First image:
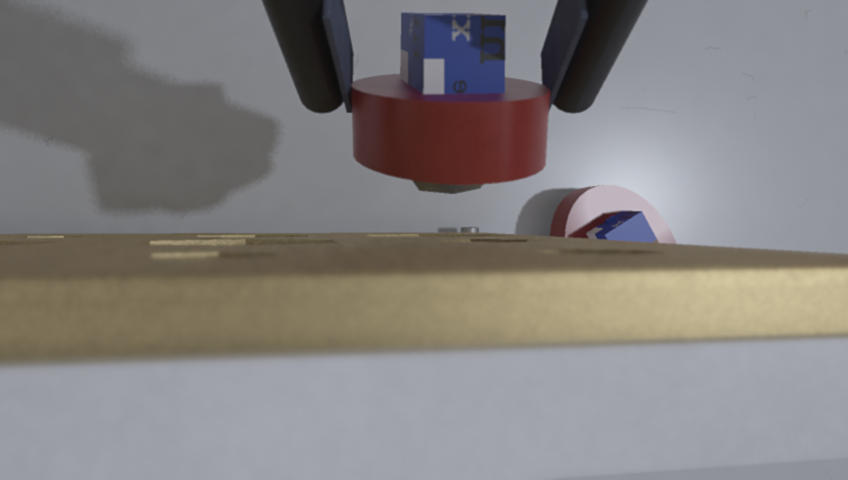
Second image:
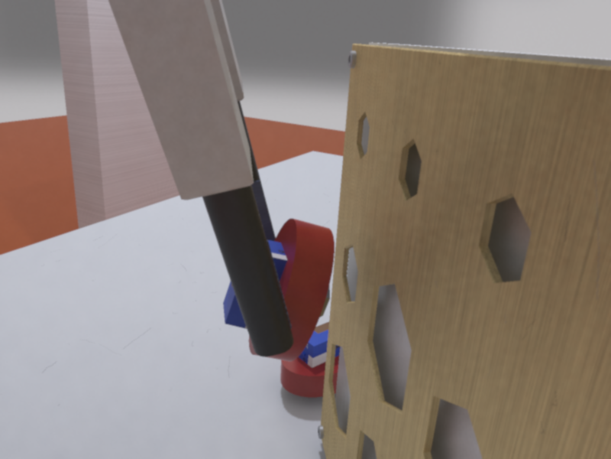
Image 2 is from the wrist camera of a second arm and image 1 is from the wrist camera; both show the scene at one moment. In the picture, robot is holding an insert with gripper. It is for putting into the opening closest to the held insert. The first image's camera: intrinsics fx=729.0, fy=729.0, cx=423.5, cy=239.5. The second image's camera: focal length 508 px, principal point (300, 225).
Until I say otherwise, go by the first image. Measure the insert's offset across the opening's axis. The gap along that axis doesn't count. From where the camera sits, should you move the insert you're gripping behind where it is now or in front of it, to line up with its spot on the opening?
In front
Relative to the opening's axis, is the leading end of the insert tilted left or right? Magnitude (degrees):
Left, 1°
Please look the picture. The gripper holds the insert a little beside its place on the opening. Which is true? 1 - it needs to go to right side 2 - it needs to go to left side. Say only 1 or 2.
1
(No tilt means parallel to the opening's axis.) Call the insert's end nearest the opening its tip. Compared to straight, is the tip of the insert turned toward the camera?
No
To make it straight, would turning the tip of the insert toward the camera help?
Yes
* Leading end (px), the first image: (446, 185)
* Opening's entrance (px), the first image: (485, 240)
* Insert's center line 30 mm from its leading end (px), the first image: (448, 34)
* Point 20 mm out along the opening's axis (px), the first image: (486, 139)
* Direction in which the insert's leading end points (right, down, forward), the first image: [-0.01, 0.95, 0.31]
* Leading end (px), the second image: (322, 298)
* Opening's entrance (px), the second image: (349, 274)
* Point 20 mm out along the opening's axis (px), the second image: (297, 274)
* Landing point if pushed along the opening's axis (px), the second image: (351, 297)
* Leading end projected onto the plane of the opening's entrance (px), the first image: (446, 239)
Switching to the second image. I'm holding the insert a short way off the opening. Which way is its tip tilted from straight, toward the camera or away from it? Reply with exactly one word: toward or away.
away
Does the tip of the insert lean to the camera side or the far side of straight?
It leans to the far side, by 10°.
